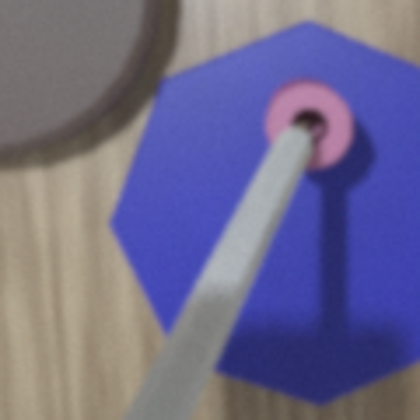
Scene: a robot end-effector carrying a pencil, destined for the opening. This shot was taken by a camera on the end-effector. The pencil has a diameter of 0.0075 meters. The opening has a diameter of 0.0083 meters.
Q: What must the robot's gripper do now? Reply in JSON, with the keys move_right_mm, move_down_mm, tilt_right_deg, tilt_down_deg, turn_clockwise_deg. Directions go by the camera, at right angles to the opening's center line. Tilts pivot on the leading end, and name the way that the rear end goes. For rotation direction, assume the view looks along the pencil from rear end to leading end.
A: {"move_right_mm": 1.3, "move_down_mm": 0.6, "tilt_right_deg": 11, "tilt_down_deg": -14, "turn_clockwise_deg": 0}
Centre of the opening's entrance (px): (309, 126)
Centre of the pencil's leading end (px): (303, 125)
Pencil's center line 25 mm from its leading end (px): (283, 165)
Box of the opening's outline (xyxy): [290, 108, 328, 145]

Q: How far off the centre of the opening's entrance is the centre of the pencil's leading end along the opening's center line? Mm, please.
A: Can't tell exactly from nearly end-on: probably 0 to 19 mm. A side view would settle it.
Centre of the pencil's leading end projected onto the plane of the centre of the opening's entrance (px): (303, 124)
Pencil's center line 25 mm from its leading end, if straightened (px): (306, 134)
